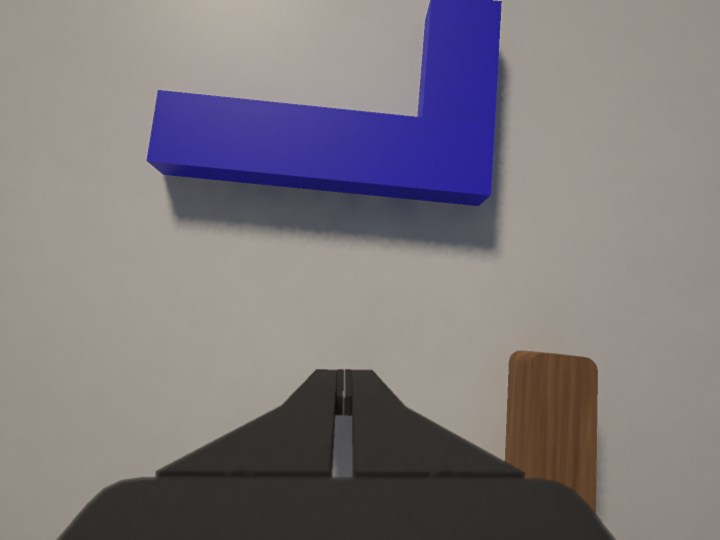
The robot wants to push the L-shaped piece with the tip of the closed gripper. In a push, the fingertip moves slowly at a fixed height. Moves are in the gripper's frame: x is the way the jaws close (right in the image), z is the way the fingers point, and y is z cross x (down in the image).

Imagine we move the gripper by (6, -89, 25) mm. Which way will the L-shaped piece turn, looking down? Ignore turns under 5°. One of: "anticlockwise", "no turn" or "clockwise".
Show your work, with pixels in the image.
The push goes from (344, 378) to (364, 117).
In the image, it goes mostly up.
The center of mass is at (364, 126).
The push's line passes through the center of mass.
Pushing up, through the center of mass, slides it with almost no turn.
Answer: no turn

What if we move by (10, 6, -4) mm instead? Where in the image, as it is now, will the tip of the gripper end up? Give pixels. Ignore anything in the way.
(375, 399)

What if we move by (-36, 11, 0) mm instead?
(236, 408)

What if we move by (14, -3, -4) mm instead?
(387, 373)

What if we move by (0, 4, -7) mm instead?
(343, 398)
